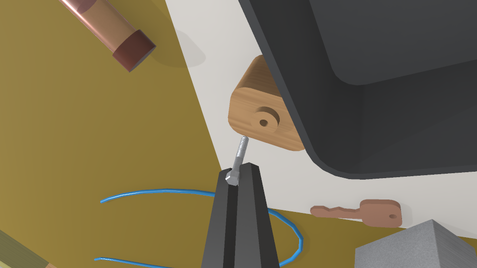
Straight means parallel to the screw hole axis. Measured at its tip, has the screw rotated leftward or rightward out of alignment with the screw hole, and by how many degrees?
Leftward, 6.9°
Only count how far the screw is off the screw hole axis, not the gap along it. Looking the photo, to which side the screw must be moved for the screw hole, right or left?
Right
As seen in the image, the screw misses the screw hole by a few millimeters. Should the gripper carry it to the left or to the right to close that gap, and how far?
To the right, 4.2 mm
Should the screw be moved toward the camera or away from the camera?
toward the camera
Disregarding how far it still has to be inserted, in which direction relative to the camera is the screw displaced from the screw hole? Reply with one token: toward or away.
away
